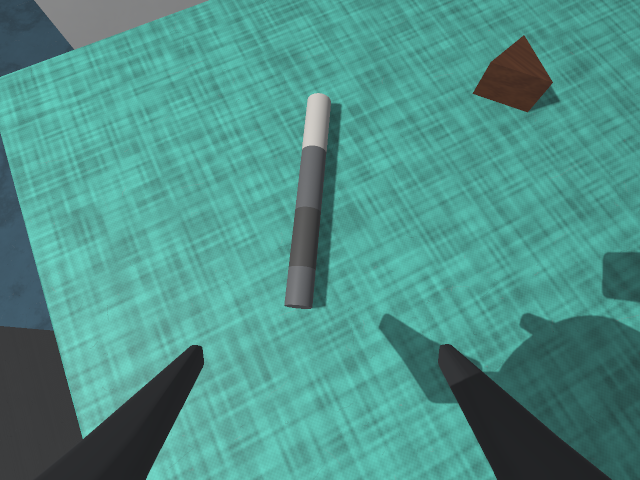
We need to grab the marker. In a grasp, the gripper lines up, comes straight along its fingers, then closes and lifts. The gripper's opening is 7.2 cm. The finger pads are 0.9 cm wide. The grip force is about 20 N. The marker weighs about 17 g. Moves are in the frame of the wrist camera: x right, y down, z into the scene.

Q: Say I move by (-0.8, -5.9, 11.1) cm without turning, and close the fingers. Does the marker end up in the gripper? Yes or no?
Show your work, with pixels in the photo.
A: Open fingertips: (248, 200) and (365, 200)
Their height above the table: 1.0 cm
Way in: clear.
The fingers overlap it by 1.0 cm from their tips.
Width at the pads: 1.5 cm
Once gripped, the pads press on it about 5° from head-on.
Weight: about 17 g
Center of mass: (309, 193)
The pads can hold that.
Answer: Yes
